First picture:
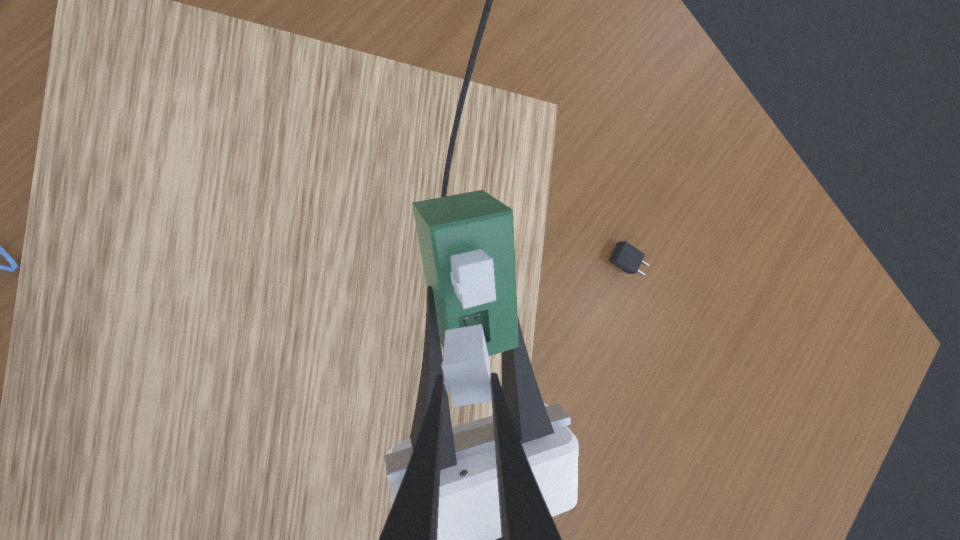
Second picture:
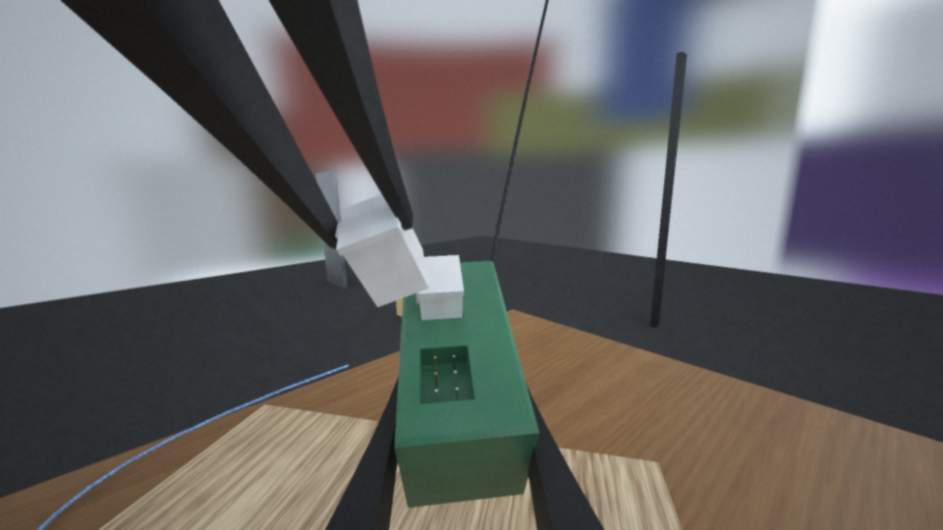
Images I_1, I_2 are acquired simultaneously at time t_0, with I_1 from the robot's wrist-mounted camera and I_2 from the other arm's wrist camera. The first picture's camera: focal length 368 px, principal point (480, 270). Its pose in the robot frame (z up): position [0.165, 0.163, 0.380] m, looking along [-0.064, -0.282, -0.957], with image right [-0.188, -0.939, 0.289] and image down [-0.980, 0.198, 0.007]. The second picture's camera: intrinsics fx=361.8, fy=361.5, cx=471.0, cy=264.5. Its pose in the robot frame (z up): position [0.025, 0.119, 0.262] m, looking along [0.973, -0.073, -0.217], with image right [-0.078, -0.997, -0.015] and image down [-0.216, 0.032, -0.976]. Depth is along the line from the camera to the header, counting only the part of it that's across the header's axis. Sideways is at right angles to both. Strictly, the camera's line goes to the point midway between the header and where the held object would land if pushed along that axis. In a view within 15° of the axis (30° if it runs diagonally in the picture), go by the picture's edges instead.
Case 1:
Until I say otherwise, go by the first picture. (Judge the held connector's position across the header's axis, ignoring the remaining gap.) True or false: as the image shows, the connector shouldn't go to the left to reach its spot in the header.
True
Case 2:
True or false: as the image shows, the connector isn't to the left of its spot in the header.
False
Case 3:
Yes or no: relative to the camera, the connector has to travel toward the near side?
No
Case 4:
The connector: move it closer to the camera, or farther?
Farther
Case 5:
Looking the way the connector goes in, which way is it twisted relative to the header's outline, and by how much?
Counterclockwise, 5°
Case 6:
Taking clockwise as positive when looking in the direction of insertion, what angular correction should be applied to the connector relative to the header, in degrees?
5°
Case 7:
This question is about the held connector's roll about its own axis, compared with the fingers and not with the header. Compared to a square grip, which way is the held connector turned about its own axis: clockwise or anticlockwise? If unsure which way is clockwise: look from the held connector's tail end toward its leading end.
Anticlockwise
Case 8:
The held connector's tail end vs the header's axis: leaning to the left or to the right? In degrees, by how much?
Left, 17°
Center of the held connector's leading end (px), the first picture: (468, 345)
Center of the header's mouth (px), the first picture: (475, 329)
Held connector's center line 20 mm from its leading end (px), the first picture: (468, 382)
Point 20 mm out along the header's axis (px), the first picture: (489, 354)
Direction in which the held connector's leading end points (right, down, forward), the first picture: [-0.04, -0.48, 0.88]
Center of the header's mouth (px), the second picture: (445, 372)
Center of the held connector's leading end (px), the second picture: (402, 276)
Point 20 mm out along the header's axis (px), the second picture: (443, 326)
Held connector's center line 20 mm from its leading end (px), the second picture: (369, 219)
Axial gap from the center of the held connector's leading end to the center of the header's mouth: 26 mm
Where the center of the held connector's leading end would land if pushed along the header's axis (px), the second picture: (409, 339)
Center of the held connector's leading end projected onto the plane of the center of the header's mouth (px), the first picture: (450, 311)
